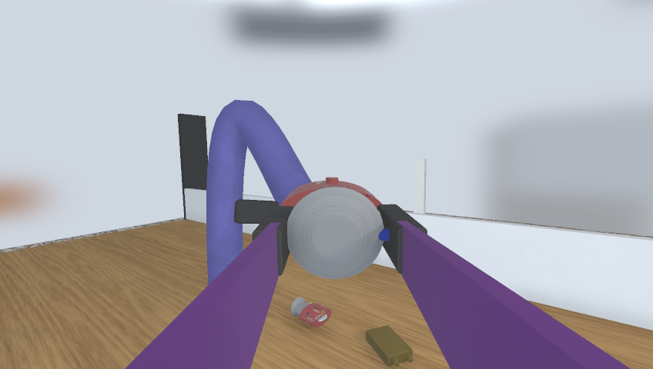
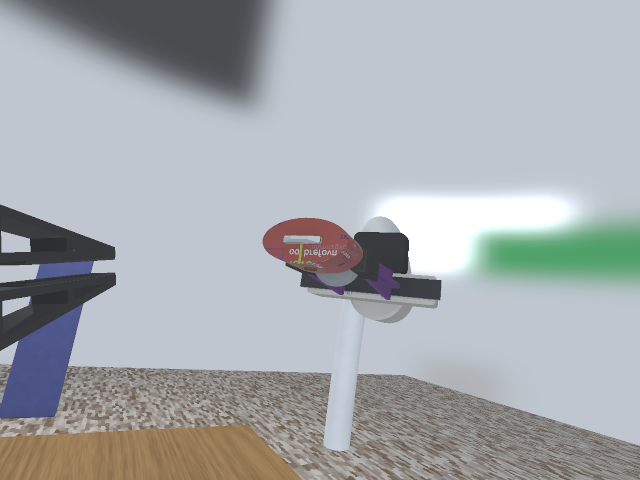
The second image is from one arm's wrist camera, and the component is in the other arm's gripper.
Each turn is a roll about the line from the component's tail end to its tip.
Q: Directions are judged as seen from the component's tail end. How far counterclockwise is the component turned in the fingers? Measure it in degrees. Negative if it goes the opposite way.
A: -1.8
